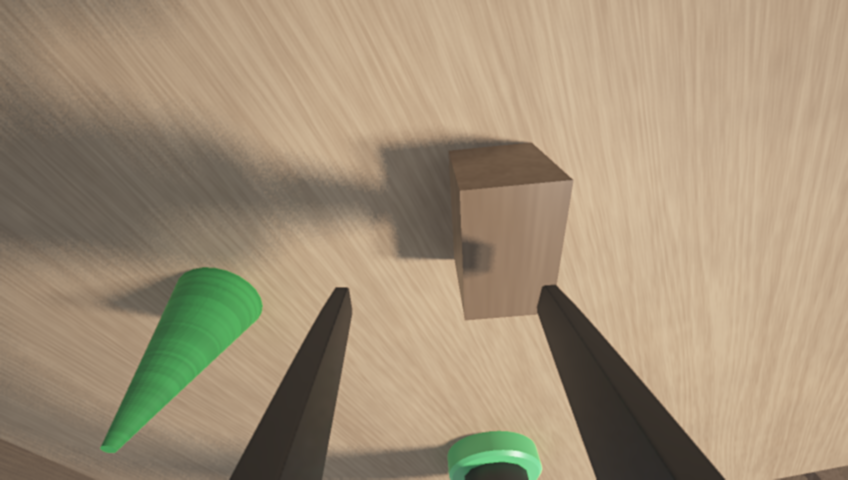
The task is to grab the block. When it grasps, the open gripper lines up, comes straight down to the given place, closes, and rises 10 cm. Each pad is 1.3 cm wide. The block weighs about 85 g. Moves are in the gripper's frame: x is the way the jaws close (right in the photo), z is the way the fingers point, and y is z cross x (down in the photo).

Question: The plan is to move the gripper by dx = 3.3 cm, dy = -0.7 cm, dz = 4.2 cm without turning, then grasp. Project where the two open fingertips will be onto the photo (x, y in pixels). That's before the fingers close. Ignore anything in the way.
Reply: (435, 223) and (582, 222)

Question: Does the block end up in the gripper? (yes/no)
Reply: yes

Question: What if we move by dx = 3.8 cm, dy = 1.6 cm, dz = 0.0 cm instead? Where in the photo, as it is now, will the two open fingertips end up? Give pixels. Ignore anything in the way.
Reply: (455, 328) and (628, 326)

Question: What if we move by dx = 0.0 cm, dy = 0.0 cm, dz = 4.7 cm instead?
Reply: (367, 232) and (508, 231)

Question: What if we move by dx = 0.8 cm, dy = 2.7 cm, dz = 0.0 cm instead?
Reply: (377, 349) and (544, 347)

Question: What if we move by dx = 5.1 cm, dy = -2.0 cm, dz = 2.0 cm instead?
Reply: (487, 221) and (663, 220)
